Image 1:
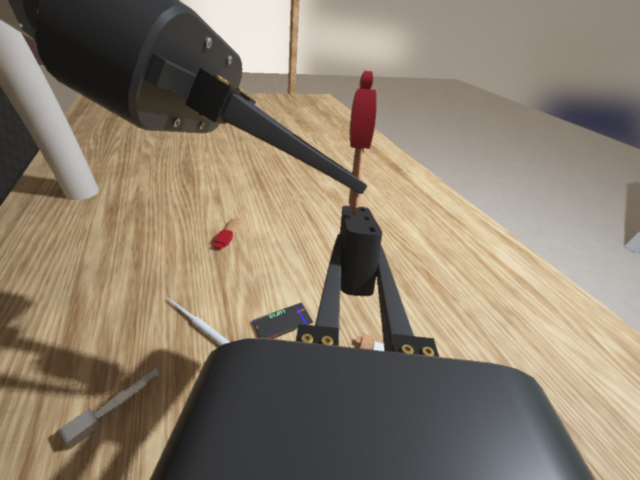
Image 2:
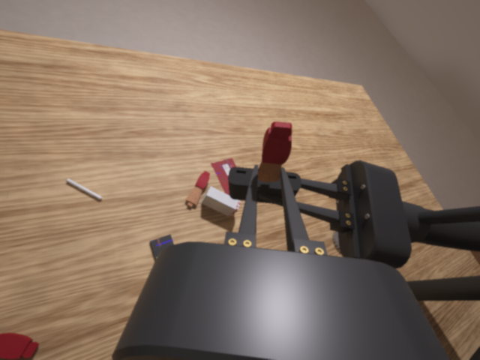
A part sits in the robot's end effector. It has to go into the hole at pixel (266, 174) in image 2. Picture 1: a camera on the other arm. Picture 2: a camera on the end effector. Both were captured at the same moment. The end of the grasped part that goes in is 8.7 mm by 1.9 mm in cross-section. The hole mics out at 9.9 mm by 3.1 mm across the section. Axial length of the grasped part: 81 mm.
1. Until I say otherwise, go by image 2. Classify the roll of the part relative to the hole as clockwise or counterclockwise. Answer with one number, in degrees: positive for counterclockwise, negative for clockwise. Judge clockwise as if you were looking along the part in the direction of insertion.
0
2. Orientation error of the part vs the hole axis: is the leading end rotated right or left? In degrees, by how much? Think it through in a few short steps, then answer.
Leading end at [266, 181]
50 mm back along its center line: [274, 151]
If it were straight, that would be at [274, 151]
The difference has a component of 0.9 px right
At about 1.31 px/mm, that's 0.9 / 1.31 = 0.7 mm
Its tail end leans asin(0.7 / 50) = 1° that way, so its leading end points left
Final answer: Left, 1°
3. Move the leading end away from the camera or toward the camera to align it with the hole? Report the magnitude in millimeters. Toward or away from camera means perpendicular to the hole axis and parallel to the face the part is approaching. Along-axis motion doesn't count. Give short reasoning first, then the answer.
Image 2: leading end at [266, 181], hole at [266, 174]
Image 1: leading end at [353, 213], hole at [366, 218]
Let g be the gap along the axis, d the offset away from image 2's camera, and s the offset to the right in image 2
s ≈ 1.7 mm
In image 2 it looks -6.4 mm out along the axis: 0.5 g + 0.86 d - 0.01 s = -6.4
In image 1 it looks 2.3 mm out along the axis: 0.97 g - 0.24 s = 2.3
Solving: g = 2.8 mm, d = -9.0 mm
Final answer: Away, 9.0 mm
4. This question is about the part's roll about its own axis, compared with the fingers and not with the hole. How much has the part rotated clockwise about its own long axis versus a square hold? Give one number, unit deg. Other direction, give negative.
0
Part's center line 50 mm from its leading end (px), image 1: [361, 131]
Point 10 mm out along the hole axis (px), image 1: [368, 203]
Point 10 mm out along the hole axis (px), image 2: [267, 169]
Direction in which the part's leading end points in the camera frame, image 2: [-0.03, 0.46, 0.89]
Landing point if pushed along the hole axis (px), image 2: [265, 182]
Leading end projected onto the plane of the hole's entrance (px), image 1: [352, 217]
